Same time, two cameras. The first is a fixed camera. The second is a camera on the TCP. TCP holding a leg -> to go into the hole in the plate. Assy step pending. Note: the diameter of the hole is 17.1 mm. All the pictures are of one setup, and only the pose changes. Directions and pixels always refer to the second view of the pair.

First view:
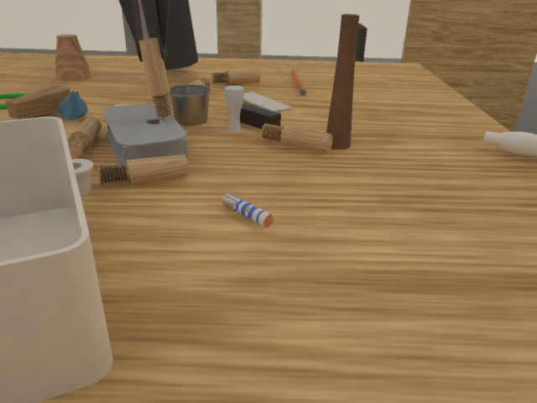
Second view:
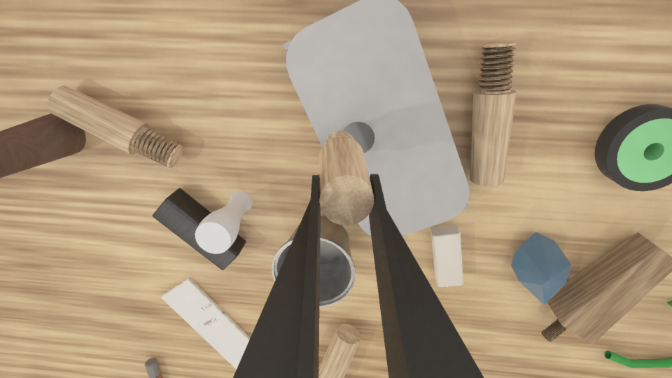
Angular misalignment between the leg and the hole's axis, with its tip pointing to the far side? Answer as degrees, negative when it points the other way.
3.1

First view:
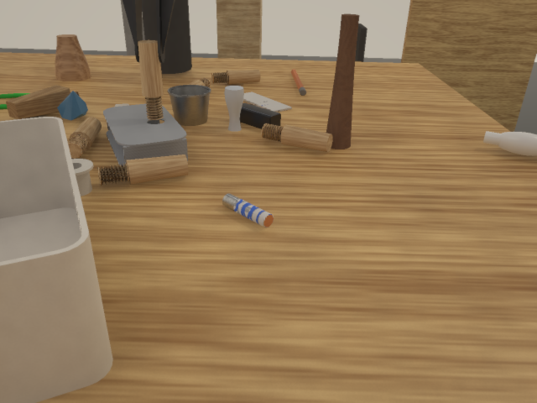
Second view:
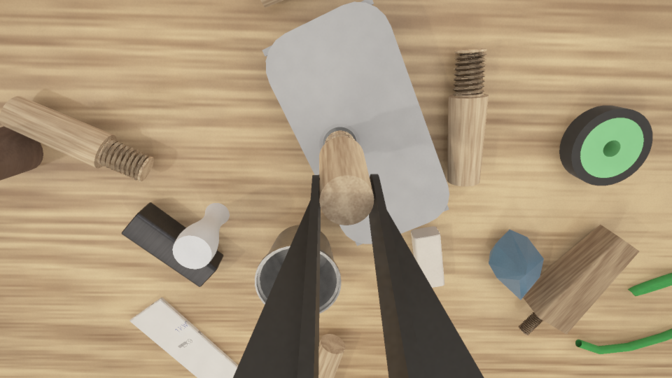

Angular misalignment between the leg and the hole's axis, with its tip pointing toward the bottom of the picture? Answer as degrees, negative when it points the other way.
0.0

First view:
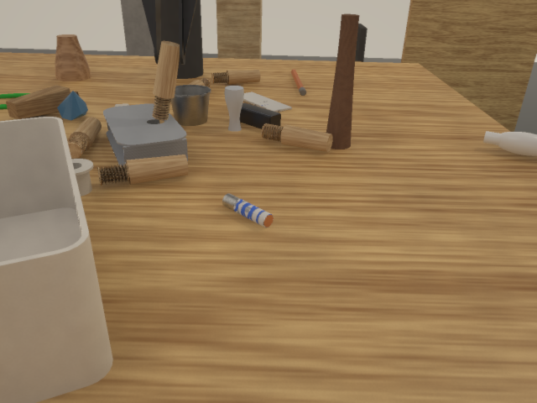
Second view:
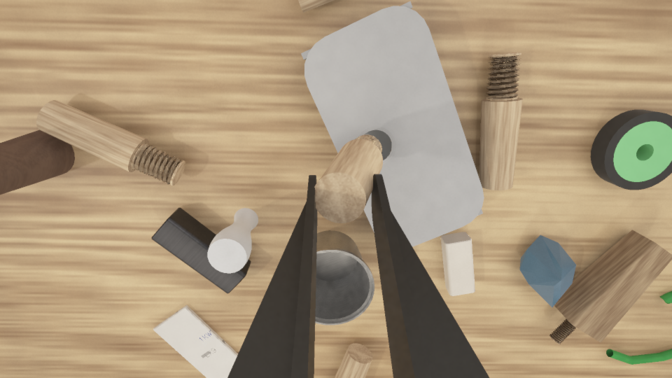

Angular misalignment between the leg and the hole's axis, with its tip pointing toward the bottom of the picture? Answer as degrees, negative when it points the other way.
-0.2
